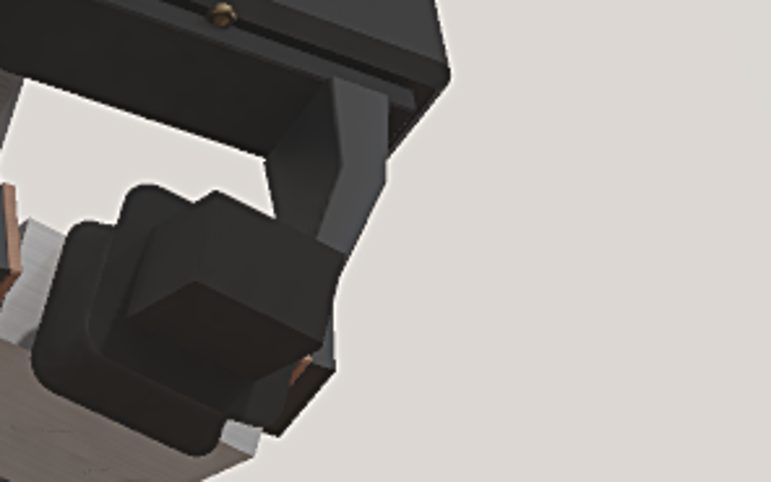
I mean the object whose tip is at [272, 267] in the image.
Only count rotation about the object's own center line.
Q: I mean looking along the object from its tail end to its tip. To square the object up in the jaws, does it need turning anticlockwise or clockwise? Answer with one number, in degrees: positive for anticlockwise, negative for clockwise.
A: -9
